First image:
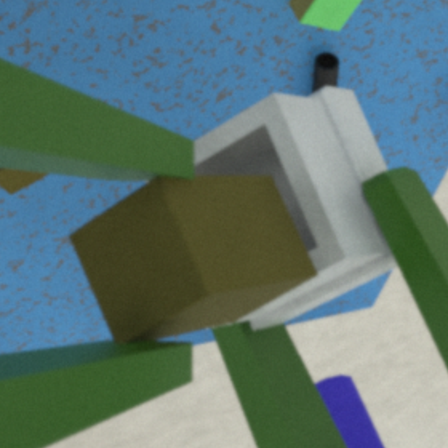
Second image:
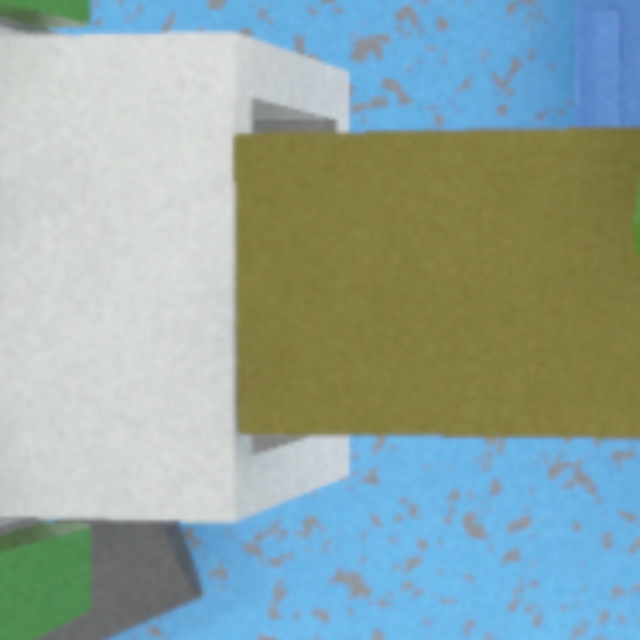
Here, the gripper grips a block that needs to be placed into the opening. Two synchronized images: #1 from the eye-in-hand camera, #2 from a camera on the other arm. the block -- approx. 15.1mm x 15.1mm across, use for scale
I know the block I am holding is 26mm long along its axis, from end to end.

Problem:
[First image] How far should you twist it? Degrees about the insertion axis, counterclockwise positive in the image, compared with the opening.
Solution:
-2

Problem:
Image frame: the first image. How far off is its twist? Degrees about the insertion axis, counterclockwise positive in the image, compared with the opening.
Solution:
+2

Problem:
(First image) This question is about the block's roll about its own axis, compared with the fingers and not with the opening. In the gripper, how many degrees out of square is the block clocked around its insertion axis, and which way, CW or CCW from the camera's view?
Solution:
27° CCW

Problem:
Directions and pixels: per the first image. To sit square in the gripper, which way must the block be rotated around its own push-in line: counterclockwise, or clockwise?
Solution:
It must be rotated clockwise, by 27 degrees.

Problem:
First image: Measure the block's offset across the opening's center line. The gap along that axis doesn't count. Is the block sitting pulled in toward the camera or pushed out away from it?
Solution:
Pulled in toward the camera, 2.0 mm.

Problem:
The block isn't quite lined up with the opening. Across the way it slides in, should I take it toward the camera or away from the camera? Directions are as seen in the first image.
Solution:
away

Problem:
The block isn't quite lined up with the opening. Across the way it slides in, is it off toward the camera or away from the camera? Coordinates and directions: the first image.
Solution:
toward

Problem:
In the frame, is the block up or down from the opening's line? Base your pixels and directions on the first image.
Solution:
It's down from the line in the frame.
